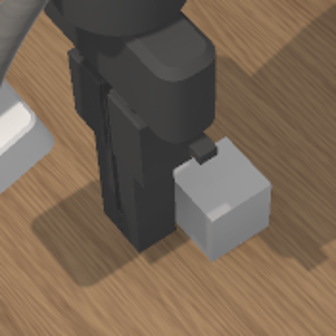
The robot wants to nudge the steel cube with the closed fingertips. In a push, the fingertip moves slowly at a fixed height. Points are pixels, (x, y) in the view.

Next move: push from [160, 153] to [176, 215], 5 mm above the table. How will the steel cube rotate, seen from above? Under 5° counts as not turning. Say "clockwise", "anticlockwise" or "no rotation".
anticlockwise
